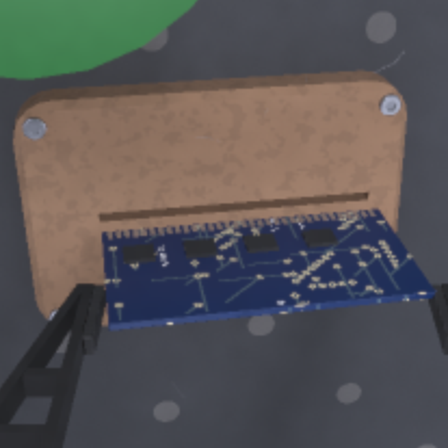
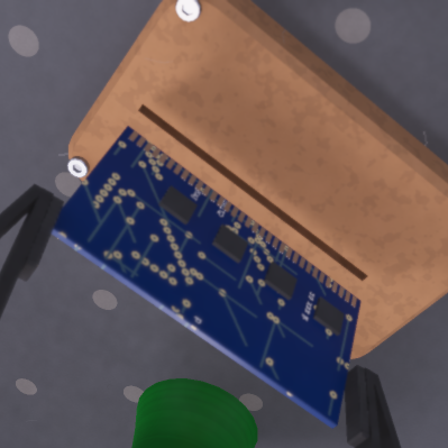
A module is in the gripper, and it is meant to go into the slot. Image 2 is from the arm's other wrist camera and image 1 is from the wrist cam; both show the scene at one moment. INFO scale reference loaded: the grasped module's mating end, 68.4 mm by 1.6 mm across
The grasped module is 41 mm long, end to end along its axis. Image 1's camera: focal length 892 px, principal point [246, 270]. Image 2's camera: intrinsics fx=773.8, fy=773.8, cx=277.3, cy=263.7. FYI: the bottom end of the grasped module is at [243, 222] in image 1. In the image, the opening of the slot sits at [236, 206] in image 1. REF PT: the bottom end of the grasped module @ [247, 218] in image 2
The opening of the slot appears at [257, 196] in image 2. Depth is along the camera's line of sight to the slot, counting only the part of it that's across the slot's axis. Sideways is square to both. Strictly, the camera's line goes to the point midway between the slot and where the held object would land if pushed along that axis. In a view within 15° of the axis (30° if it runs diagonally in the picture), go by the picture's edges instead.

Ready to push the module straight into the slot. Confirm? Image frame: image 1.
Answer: Yes. It's lined up and straight, so slide it straight in.

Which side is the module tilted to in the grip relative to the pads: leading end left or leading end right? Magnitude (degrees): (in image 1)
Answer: Left, 10 deg
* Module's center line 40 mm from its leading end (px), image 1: [276, 309]
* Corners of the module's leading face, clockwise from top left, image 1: [106, 231], [373, 208], [372, 214], [107, 237]
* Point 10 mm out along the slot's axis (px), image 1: [243, 224]
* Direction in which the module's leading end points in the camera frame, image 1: [-0.17, -0.49, 0.85]
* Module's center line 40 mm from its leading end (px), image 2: [199, 331]
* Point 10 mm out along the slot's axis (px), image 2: [248, 219]
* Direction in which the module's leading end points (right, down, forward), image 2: [0.20, -0.59, 0.78]
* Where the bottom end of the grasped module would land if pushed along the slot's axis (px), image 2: [257, 197]
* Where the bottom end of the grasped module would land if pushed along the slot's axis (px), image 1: [236, 205]
